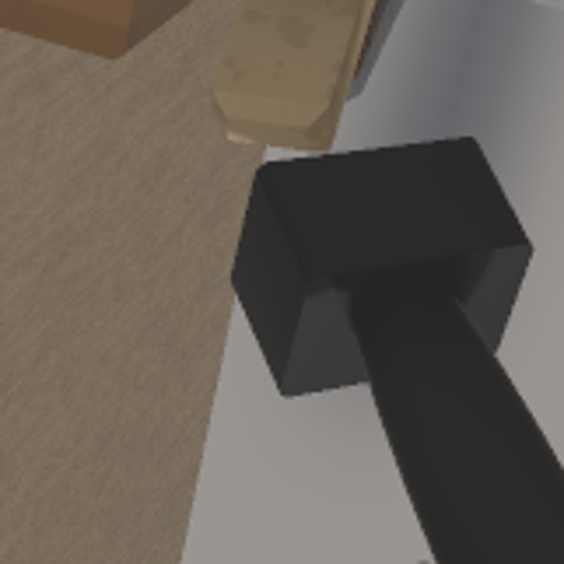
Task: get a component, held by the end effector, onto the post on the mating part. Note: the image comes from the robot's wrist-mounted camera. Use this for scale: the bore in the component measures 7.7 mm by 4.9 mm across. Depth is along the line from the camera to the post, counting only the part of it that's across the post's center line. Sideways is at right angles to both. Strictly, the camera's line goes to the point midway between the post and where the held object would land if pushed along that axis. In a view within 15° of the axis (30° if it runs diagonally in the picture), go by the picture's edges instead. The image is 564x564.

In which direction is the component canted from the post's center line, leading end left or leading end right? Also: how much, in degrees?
31° left
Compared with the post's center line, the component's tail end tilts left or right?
right
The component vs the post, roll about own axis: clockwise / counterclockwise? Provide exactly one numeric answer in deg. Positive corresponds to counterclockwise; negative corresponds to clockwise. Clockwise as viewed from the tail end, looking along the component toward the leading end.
-11
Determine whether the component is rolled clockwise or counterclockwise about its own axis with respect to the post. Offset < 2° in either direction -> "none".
clockwise
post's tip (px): (267, 134)
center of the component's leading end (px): (353, 207)
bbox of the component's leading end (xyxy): [226, 132, 478, 283]
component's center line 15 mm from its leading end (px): (439, 385)
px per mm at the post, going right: 16.1
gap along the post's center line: 0.0056 m
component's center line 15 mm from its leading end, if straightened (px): (299, 393)
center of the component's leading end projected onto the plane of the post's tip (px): (371, 144)
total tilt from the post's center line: 31°
